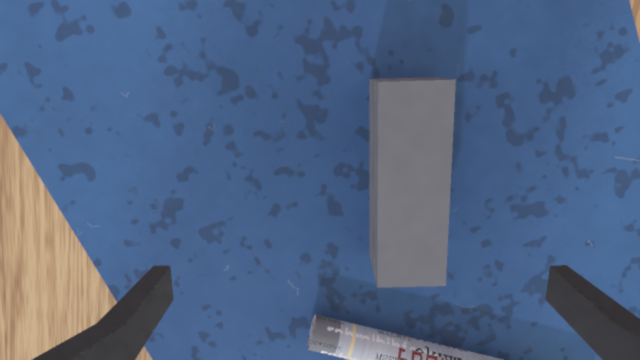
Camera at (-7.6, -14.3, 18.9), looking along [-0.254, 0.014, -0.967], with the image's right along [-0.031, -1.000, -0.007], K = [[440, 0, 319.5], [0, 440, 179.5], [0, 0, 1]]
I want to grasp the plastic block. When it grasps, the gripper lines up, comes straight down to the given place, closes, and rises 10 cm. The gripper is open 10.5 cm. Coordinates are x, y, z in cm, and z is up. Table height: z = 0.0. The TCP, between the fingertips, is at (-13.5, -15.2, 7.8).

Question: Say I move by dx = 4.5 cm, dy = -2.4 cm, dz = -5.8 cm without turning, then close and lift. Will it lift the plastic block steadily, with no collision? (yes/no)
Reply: yes

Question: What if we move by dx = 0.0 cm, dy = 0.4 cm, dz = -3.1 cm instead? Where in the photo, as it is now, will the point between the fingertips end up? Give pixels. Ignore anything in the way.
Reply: (340, 240)

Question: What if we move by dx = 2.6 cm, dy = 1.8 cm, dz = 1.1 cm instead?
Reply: (286, 206)

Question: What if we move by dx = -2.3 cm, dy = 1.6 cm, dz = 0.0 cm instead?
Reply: (306, 355)
